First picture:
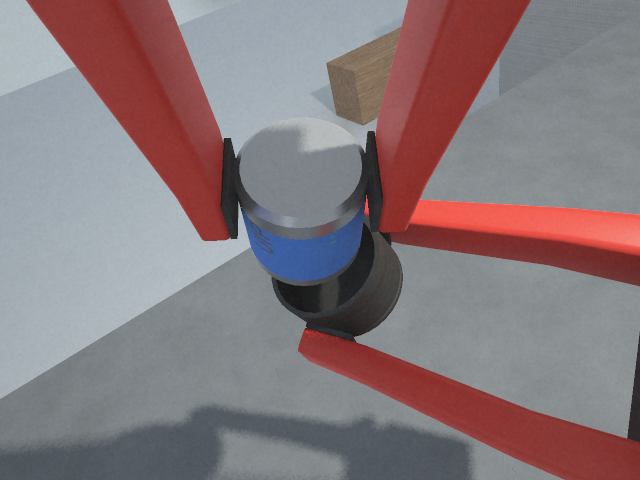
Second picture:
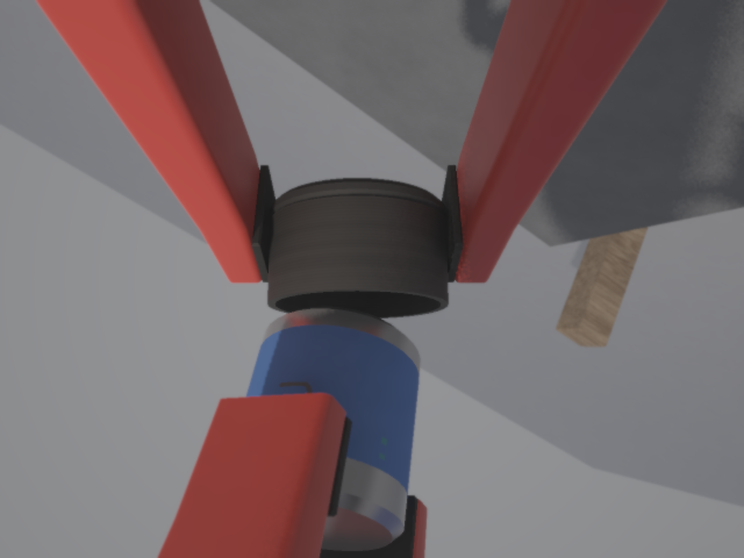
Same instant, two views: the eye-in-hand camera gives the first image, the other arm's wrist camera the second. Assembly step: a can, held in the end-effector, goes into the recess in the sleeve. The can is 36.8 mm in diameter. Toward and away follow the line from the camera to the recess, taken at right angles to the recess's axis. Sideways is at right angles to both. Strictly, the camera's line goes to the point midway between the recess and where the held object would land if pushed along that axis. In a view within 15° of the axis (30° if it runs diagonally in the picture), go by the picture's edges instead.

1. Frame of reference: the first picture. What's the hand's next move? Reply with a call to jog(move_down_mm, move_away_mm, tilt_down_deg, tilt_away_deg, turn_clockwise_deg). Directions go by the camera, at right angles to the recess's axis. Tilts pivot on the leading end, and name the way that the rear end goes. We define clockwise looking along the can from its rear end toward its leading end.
jog(1.6, -4.6, 19, 19, 0)

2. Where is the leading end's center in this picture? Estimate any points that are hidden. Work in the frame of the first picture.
(305, 238)

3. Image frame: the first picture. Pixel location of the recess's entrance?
(323, 259)

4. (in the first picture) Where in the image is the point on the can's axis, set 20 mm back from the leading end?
(303, 206)

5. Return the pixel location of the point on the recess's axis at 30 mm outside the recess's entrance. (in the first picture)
(277, 219)

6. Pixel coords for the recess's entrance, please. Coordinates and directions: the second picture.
(358, 306)

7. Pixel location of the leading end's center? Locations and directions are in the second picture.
(342, 347)

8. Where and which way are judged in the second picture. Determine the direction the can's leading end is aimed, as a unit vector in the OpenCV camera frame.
[0.14, -0.79, 0.60]

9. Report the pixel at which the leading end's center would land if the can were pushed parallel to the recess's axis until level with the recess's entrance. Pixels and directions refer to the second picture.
(343, 308)

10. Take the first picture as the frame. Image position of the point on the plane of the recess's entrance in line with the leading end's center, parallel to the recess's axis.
(318, 249)
